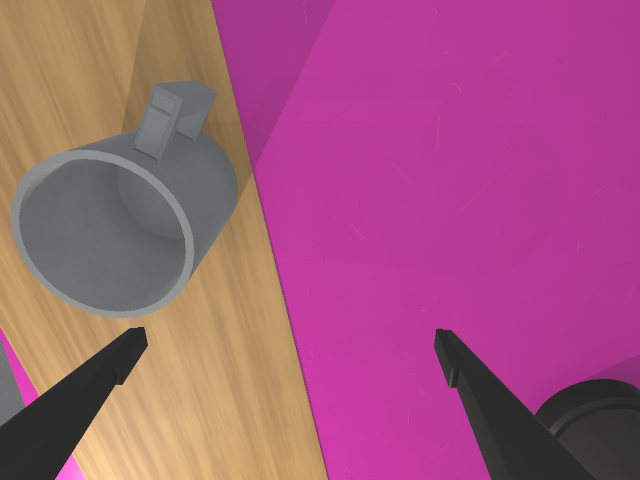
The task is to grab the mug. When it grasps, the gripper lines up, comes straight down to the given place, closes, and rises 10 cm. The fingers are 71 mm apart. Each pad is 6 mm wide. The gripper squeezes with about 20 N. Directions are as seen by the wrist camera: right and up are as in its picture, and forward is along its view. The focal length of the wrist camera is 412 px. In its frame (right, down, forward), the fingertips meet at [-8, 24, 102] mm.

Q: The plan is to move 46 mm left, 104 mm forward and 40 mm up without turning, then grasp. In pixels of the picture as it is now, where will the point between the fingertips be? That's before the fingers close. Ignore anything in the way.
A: [212, 206]

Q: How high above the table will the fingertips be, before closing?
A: 48 mm

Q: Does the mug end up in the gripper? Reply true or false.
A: true

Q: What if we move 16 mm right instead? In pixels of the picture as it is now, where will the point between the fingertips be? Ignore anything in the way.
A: [353, 336]

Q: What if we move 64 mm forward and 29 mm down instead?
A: [302, 371]

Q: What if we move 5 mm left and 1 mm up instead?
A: [270, 332]

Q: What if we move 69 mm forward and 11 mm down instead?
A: [301, 324]
